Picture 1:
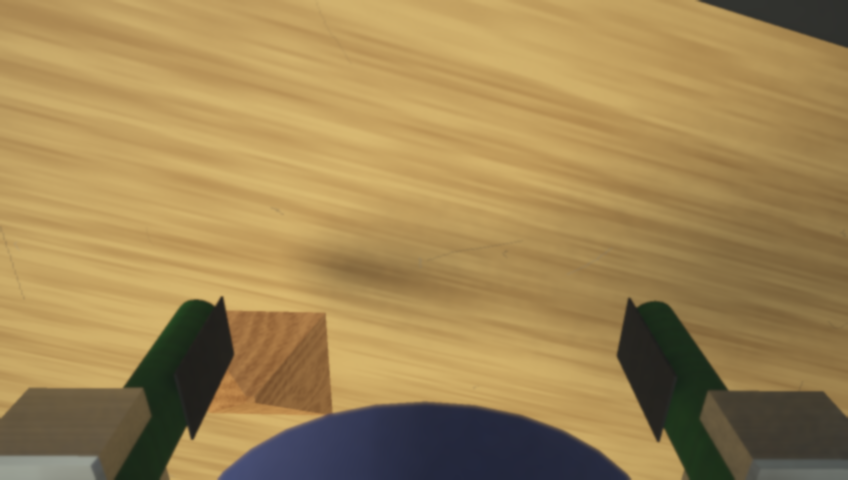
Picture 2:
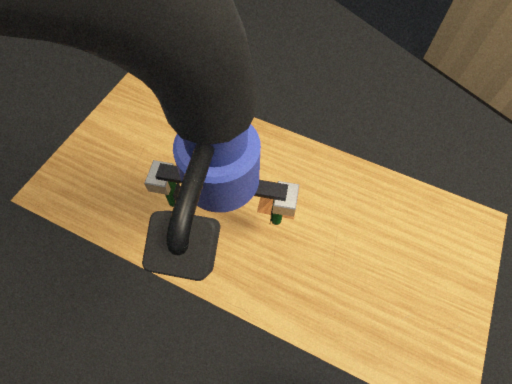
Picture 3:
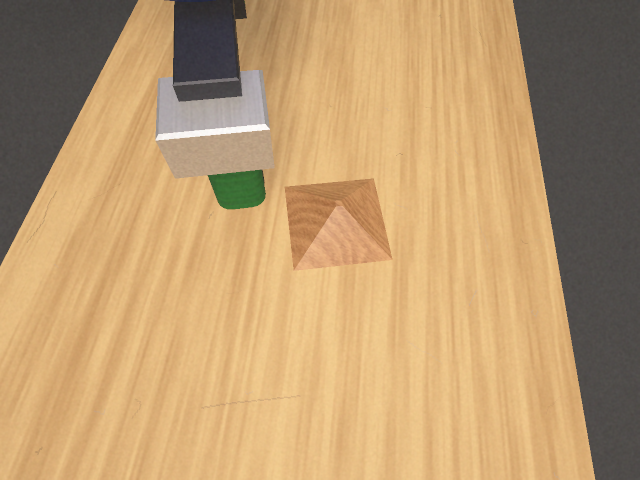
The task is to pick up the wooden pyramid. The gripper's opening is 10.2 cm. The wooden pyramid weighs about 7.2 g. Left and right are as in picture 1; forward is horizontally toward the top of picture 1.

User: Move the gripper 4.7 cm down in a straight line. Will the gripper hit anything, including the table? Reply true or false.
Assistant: true
